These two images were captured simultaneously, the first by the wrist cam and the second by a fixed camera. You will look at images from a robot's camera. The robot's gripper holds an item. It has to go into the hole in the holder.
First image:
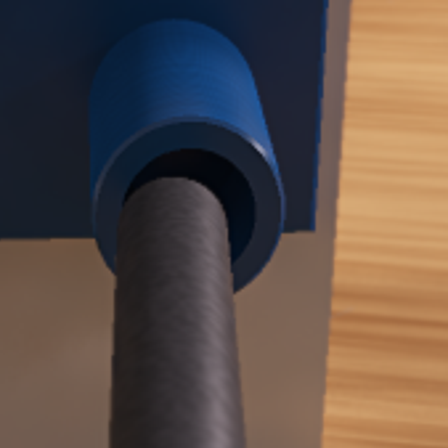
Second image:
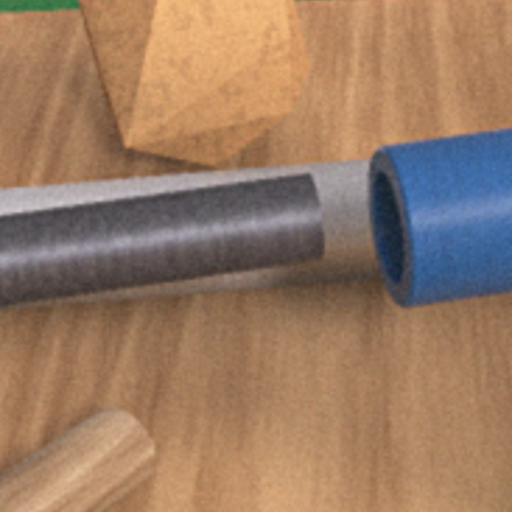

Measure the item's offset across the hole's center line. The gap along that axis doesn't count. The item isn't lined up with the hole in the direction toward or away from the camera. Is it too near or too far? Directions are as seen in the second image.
Too far
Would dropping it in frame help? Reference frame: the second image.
Yes
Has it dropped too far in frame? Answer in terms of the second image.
No
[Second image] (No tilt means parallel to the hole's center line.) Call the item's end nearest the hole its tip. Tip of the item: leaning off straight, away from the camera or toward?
Toward
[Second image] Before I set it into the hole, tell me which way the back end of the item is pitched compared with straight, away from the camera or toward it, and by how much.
Away from the camera by 2°
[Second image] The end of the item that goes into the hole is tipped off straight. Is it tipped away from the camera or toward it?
toward
